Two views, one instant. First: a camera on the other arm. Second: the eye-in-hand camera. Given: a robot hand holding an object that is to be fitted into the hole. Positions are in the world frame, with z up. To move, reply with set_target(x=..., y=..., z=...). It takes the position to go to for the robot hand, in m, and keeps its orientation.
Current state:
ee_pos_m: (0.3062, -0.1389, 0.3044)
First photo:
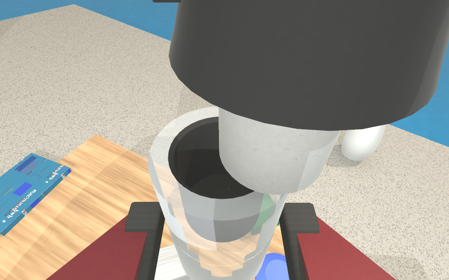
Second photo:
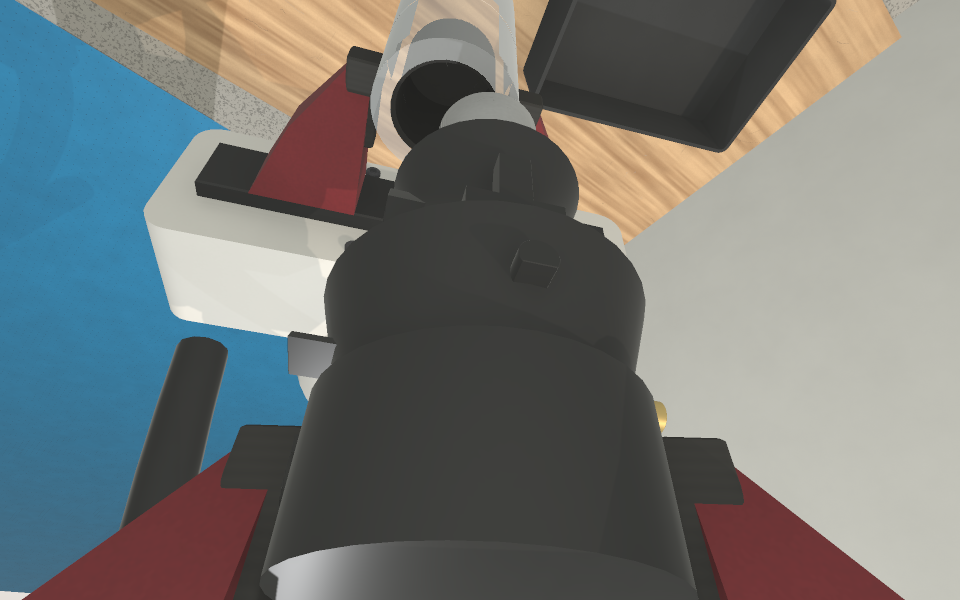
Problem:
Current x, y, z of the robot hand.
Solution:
(0.3062, -0.1389, 0.3044)
